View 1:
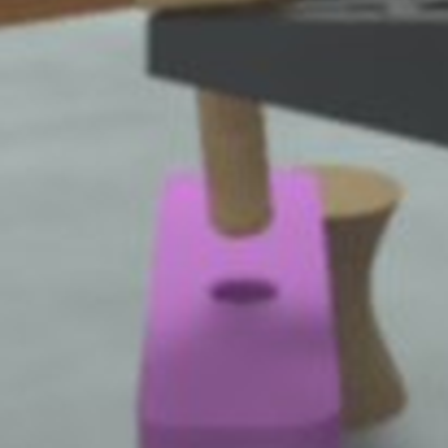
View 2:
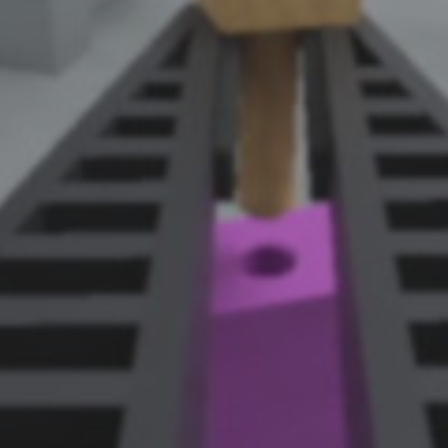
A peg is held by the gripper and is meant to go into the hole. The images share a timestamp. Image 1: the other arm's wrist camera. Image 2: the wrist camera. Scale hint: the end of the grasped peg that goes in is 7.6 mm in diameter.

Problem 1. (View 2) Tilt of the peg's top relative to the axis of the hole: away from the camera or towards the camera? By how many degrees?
Away, 5°
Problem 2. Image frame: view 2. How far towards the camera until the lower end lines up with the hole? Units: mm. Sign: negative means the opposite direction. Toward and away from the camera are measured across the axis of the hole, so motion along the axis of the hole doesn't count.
0.0
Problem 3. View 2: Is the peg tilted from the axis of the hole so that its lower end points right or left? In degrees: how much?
Left, 2°
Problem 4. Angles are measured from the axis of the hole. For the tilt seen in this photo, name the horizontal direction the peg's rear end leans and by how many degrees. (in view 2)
Right, 2°
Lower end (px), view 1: [242, 232]
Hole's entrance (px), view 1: [243, 289]
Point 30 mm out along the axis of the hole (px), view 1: [239, 40]
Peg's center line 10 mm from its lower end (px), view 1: [234, 148]
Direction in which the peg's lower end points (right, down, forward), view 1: [0.10, 0.96, 0.25]
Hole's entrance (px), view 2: [265, 259]
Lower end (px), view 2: [265, 213]
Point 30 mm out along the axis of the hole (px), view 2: [263, 55]
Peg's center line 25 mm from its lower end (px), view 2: [270, 34]
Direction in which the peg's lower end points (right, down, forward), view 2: [-0.03, 0.97, 0.24]
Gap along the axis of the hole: 7.1 mm
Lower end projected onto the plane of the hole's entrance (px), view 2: [265, 259]
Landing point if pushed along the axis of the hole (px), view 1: [243, 289]
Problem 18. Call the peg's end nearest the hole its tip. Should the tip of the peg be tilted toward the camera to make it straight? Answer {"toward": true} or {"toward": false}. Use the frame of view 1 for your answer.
{"toward": false}
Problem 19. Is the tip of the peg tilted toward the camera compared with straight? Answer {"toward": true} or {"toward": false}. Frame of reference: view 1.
{"toward": true}
